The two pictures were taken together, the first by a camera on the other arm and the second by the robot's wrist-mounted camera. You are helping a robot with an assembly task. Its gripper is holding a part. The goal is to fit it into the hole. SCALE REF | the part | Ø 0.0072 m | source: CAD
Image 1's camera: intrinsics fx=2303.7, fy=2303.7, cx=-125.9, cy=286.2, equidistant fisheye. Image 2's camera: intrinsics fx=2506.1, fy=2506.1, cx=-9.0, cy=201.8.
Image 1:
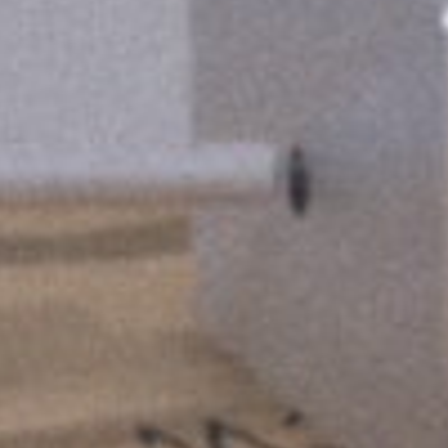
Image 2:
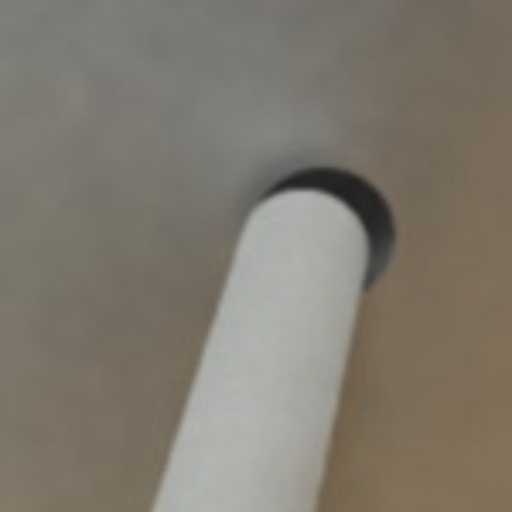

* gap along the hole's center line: 2.5 mm
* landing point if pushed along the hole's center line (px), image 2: (304, 229)
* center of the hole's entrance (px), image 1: (297, 182)
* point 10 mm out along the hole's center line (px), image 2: (329, 293)
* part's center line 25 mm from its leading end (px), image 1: (60, 178)
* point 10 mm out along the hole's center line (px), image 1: (215, 187)
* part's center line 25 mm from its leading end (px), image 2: (249, 455)
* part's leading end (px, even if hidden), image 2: (305, 243)
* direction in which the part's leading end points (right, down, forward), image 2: [0.22, -0.40, 0.89]
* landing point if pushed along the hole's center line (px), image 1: (296, 173)
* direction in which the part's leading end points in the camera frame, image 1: [1.00, -0.02, -0.03]

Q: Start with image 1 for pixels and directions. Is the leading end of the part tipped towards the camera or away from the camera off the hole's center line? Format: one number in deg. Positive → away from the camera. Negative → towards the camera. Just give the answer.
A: -9.6

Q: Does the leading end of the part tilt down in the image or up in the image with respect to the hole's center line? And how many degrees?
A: down, 2.6 deg

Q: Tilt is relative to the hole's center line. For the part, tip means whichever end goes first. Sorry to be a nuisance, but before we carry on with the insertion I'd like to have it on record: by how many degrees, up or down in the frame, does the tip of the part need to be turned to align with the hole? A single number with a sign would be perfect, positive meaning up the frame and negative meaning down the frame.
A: +2.6°
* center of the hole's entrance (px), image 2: (323, 235)
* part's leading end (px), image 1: (276, 174)

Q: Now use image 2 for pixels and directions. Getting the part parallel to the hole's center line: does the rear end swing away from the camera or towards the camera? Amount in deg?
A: towards, 5.1 deg
